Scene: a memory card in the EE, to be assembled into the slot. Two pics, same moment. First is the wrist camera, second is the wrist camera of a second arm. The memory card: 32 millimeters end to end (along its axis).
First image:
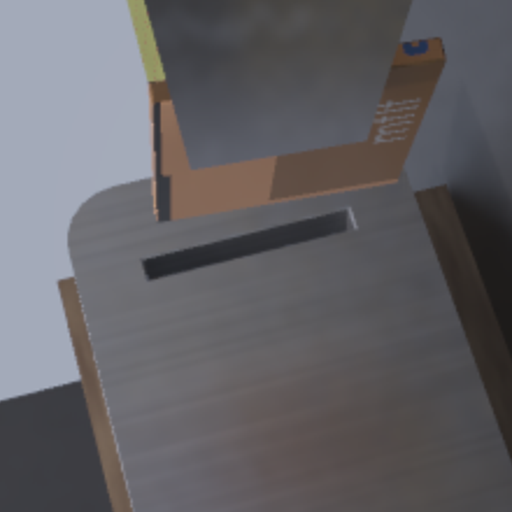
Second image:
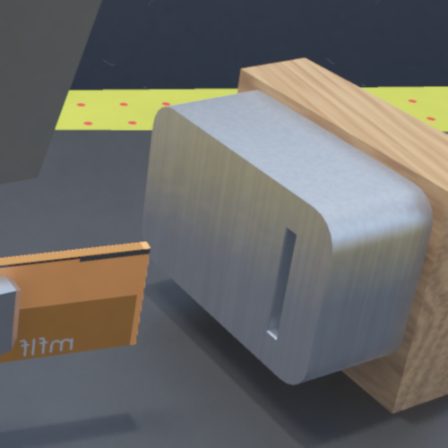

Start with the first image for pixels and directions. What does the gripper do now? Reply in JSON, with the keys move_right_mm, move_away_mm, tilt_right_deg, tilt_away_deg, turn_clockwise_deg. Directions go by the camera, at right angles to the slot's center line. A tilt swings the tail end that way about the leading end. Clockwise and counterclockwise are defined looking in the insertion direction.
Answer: {"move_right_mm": -2.8, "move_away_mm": 8.3, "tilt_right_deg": -3, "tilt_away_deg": 11, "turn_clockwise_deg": -4}
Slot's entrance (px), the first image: [249, 242]
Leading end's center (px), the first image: [276, 193]
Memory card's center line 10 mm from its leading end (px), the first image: [282, 159]
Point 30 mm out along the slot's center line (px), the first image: [246, 106]
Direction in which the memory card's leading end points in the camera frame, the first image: [-0.10, 0.28, 0.95]
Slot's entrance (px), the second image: [281, 284]
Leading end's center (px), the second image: [141, 294]
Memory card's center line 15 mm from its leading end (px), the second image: [68, 303]
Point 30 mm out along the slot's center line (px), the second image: [154, 319]
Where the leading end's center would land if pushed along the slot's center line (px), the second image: [253, 265]
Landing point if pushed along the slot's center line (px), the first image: [274, 308]
